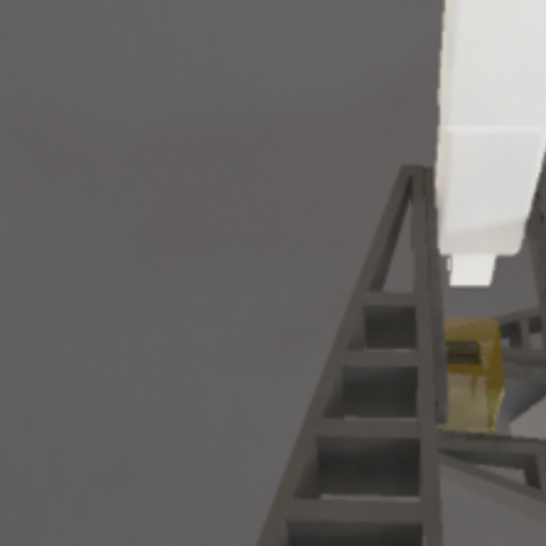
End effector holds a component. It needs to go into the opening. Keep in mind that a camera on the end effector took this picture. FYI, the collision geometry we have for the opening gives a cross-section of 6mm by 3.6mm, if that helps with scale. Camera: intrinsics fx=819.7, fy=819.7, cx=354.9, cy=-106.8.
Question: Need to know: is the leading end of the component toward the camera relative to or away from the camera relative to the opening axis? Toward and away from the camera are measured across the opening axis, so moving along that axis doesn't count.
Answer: Away
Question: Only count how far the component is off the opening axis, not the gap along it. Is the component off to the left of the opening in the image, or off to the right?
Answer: It's off to the left.
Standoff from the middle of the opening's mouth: 23.5 mm
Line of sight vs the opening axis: 23°
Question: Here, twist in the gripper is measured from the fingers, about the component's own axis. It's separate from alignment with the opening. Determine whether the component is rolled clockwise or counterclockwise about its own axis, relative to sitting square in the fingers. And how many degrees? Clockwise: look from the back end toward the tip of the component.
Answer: Counterclockwise, 1°
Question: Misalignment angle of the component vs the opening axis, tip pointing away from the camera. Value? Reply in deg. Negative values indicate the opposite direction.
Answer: +7
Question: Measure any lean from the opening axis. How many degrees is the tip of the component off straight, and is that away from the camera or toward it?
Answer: 7°, away from the camera
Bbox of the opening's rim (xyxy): [442, 339, 480, 363]
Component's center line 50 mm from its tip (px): (497, 95)
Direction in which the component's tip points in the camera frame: [0.04, 0.71, 0.71]
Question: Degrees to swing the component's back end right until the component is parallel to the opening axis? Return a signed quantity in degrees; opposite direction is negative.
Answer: 0
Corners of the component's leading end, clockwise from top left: (448, 263), (486, 263), (489, 286), (450, 286)
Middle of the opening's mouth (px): (461, 351)
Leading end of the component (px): (468, 274)
